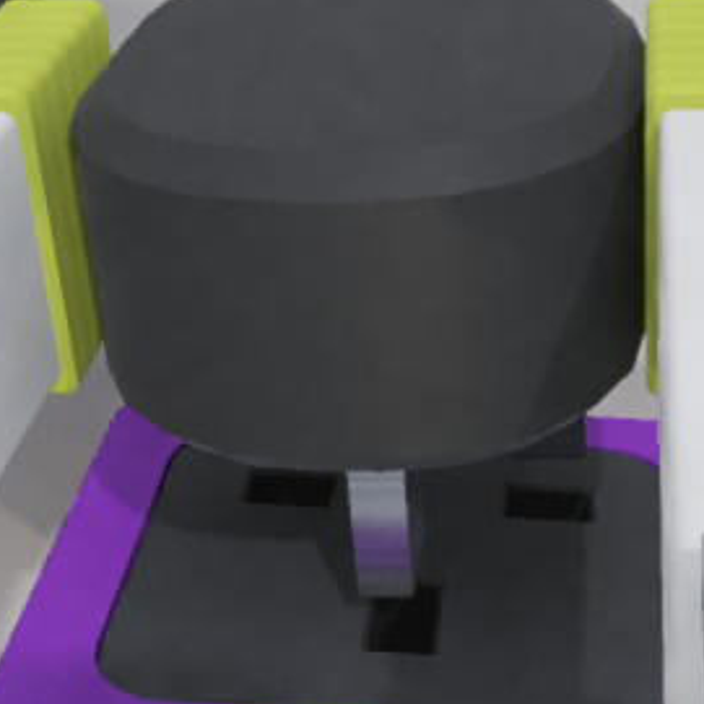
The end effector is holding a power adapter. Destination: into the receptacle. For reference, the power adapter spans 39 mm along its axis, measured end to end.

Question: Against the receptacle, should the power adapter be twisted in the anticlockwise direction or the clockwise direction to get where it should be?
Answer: anticlockwise
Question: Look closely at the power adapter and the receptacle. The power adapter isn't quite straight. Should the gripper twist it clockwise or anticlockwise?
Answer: anticlockwise
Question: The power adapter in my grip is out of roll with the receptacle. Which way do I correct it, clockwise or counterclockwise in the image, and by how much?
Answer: Counterclockwise, by 2°.
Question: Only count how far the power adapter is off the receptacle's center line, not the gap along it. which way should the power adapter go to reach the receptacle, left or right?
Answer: right
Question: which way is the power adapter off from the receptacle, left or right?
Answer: left
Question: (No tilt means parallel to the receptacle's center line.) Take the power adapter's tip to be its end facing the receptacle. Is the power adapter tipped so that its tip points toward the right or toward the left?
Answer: Its tip points toward the right.
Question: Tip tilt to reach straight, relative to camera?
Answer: 2° toward the camera.
